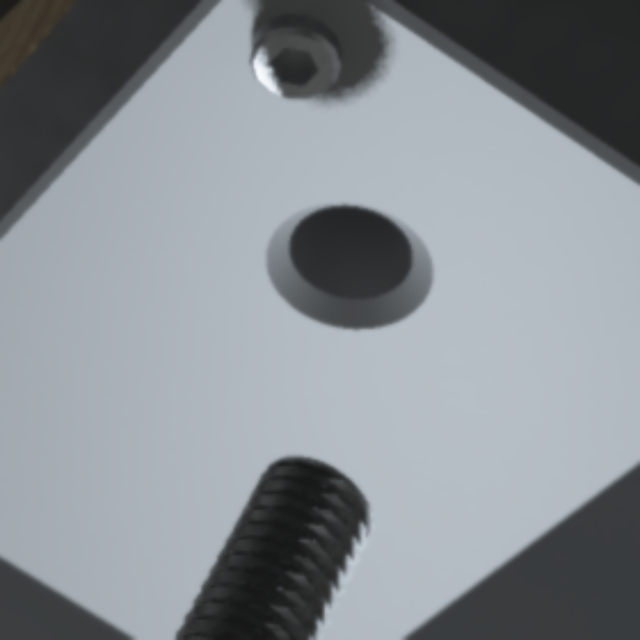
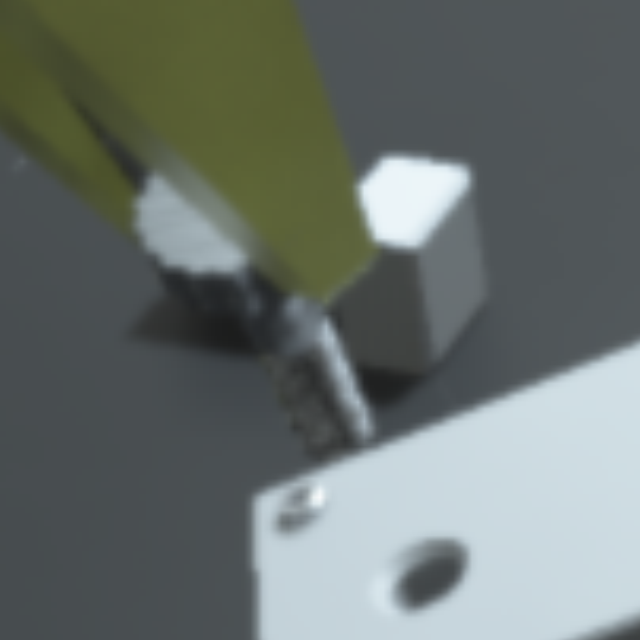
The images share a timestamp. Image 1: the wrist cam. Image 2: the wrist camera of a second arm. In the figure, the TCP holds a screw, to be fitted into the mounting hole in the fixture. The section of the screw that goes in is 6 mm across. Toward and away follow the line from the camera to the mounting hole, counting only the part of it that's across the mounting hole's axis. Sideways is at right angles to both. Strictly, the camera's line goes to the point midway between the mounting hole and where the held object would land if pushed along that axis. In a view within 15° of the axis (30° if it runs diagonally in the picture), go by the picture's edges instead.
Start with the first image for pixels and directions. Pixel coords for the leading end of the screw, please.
[318, 499]
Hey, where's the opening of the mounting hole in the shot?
[348, 267]
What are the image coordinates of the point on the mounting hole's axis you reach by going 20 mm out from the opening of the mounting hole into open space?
[317, 561]
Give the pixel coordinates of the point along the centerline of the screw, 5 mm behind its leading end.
[279, 576]
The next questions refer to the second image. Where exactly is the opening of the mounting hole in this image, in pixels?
[420, 575]
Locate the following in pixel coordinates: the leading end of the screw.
[336, 436]
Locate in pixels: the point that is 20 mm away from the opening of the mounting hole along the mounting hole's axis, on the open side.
[311, 402]
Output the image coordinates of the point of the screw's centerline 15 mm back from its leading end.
[280, 312]
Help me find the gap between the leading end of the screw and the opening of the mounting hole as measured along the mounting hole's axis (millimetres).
16 mm
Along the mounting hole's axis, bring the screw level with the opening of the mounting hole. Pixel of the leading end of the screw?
[423, 575]
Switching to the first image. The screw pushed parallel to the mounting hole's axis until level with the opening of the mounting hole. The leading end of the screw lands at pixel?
[343, 269]
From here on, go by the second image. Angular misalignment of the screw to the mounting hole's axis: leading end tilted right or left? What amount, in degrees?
Left, 5.7 degrees
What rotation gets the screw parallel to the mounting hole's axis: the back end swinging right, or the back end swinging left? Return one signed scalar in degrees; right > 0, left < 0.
-5.7
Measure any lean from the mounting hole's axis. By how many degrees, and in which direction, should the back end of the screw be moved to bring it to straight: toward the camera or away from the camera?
15.3°, away from the camera
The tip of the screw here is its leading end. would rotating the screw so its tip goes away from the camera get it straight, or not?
no
